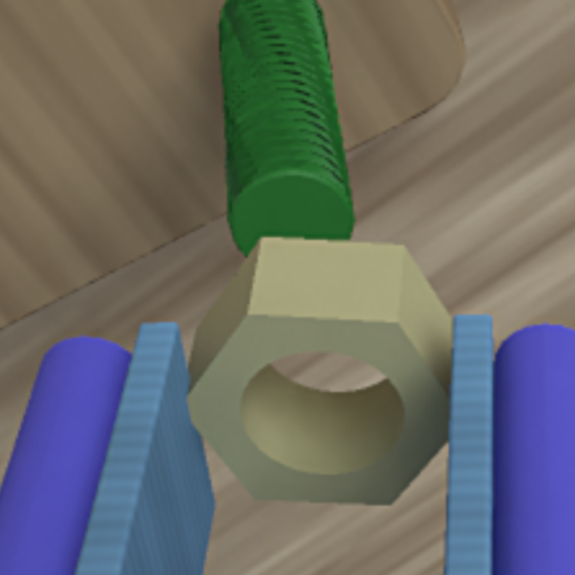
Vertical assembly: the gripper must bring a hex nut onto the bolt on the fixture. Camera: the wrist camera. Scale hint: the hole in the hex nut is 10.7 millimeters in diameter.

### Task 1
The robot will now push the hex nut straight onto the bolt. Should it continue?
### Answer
No. Swing the hex nut's back end 9 degrees to the right, pivoting on its leading end. Move the hex nut 2.1 mm to the left and 3.1 mm away from the viewer. Then push it straight on.
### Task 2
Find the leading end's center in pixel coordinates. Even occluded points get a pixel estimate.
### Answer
(333, 333)
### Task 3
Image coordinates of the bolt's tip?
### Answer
(292, 225)
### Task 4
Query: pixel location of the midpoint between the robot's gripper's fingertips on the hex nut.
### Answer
(329, 411)
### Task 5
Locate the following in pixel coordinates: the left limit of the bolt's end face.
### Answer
(230, 230)
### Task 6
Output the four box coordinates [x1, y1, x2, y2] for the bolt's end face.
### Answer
[230, 172, 353, 275]
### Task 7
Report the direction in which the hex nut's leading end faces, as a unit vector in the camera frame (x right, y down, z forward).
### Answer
[-0.03, -0.65, 0.76]
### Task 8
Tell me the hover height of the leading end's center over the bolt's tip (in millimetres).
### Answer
18.7
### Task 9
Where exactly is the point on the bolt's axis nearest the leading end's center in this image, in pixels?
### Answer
(306, 371)
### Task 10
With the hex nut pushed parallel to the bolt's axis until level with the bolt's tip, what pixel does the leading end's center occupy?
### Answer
(315, 188)
